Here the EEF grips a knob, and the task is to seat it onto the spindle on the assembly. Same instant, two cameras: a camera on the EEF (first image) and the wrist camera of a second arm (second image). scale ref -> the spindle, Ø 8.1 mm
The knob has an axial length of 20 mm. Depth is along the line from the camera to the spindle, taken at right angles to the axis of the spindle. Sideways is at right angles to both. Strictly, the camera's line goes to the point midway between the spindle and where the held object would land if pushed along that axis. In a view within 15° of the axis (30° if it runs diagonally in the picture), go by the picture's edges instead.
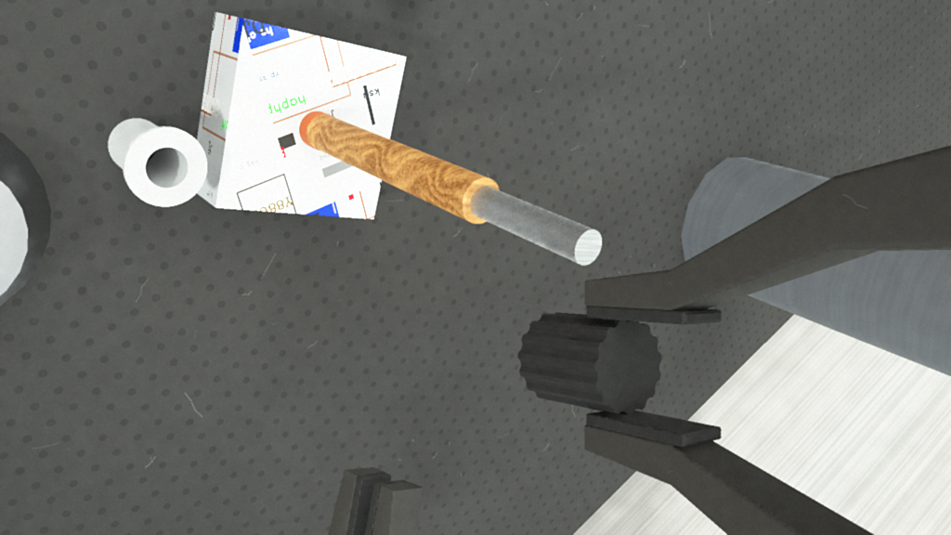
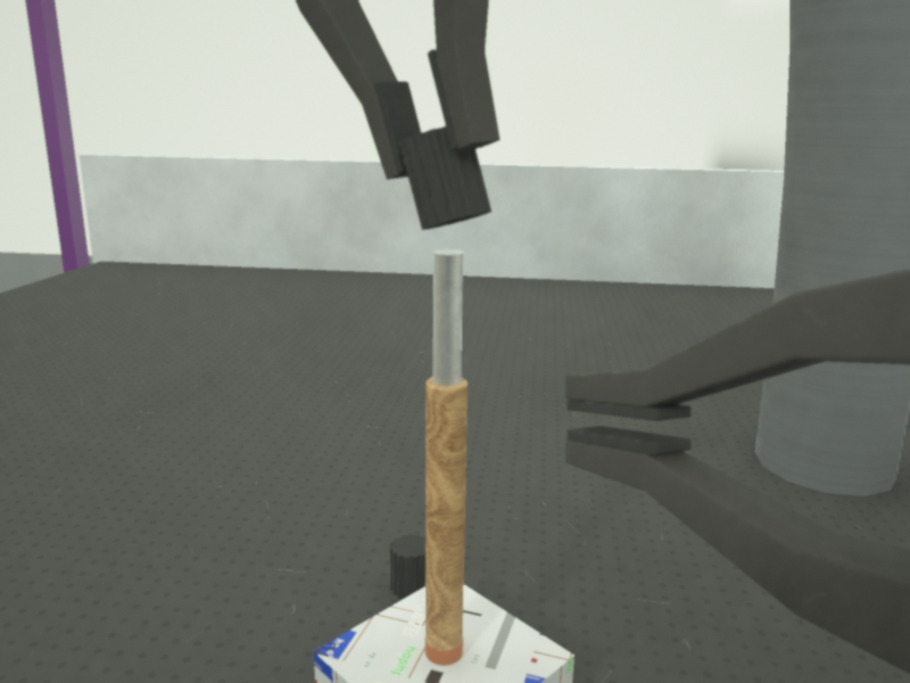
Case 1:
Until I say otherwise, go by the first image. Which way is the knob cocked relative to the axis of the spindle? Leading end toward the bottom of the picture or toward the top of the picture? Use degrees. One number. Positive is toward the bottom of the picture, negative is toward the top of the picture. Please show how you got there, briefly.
Leading end at (551, 355)
20 mm back along its center line: (627, 366)
If it were straight, that would be at (626, 401)
The difference has a component of 32.3 px toward the top of the picture
At about 5.63 px/mm, that's 32.3 / 5.63 = 5.7 mm
Its tail end leans asin(5.7 / 20) = 17° that way, so its leading end points toward the bottom of the picture
So: 17

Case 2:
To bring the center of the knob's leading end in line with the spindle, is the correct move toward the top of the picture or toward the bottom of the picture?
up

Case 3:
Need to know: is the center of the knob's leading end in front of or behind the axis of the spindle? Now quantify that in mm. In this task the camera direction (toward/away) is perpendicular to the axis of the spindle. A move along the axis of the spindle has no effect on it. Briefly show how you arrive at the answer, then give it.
The first image: leading end at (551, 355), spindle at (588, 247)
The second image: leading end at (456, 221), spindle at (448, 252)
Let g be the gap along the axis, d the offset away from the first image's camera, and s the offset downward in the first image
s ≈ 23.3 mm
In the first image it looks 2.0 mm out along the axis: 0.76 g + 0.65 d - 0.06 s = 2.0
In the second image it looks 1.9 mm across the axis (right is positive): 0.91 d + 0.42 s = 1.9
Solving: g = 11.9 mm, d = -8.7 mm
So: 8.7 mm in front

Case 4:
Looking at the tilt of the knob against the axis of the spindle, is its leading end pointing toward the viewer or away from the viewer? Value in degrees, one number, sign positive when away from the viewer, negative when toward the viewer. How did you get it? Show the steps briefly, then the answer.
If it were straight, the knob would be seen about 51° from end-on
It's seen about 42° from end-on
Its tail end leans 51 - 42 = 9° toward the viewer, so its leading end points away from the viewer
So: 9
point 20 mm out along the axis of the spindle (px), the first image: (659, 278)
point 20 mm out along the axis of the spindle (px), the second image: (449, 177)
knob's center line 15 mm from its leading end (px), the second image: (440, 158)
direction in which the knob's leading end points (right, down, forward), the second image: [0.25, 0.96, 0.09]
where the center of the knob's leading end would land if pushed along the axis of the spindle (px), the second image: (456, 270)
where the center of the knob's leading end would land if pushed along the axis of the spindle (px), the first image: (513, 332)
